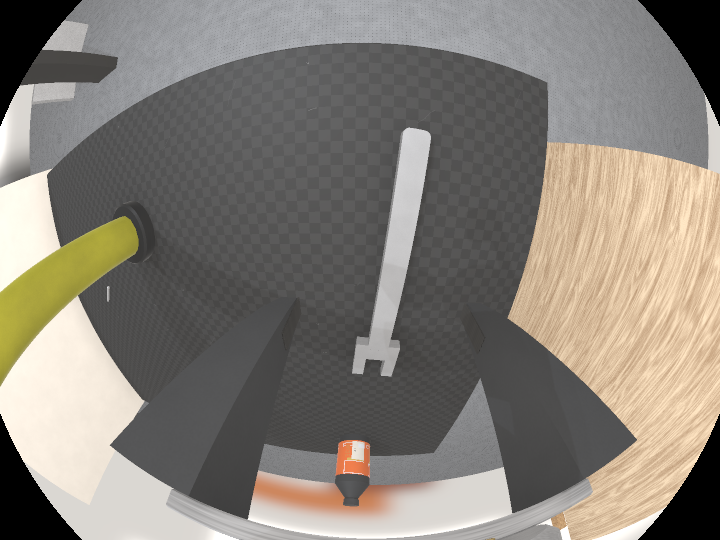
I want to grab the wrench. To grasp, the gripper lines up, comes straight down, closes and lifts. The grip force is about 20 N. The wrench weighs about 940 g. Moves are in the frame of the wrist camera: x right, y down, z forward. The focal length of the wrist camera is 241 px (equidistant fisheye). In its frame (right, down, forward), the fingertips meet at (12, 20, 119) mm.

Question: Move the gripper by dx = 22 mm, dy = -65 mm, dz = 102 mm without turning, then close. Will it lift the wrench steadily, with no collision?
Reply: No
